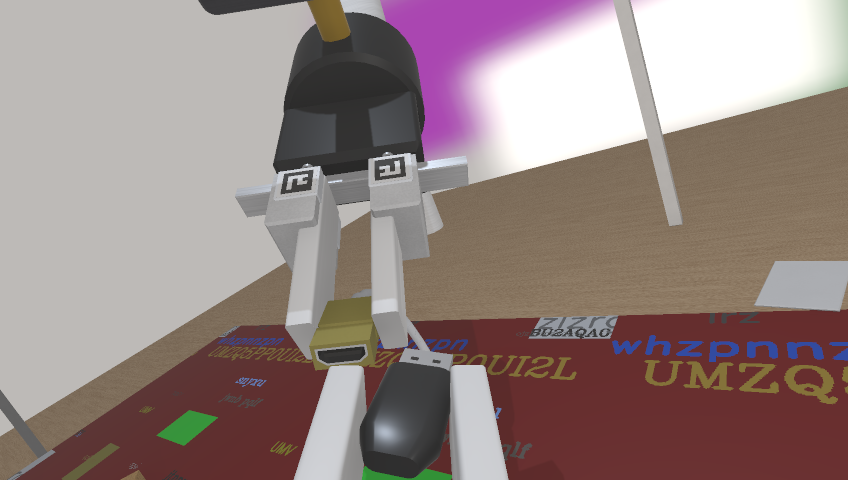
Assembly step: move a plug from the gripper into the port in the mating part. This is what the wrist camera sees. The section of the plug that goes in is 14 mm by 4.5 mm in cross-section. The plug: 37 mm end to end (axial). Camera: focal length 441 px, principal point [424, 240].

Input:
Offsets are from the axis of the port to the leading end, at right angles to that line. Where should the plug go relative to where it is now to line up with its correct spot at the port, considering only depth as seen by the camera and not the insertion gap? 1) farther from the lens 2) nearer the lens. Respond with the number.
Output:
1
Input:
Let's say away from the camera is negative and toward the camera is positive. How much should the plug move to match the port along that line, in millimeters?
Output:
-6.6 mm
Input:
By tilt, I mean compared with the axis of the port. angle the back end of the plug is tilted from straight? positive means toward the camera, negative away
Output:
-4°
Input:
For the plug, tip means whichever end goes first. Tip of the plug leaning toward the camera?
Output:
Yes
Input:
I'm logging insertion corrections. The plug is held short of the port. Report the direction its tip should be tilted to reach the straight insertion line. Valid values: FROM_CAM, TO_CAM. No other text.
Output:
FROM_CAM
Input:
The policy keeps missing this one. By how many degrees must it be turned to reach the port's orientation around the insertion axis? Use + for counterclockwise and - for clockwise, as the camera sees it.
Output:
7°
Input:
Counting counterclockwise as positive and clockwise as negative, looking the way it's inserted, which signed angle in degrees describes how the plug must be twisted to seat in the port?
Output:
7°
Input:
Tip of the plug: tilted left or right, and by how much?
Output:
Right by 13°
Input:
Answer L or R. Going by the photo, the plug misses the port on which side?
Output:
R
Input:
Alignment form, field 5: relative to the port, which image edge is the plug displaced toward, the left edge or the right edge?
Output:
Right edge
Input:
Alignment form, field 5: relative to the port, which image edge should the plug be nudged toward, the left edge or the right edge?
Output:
Left edge
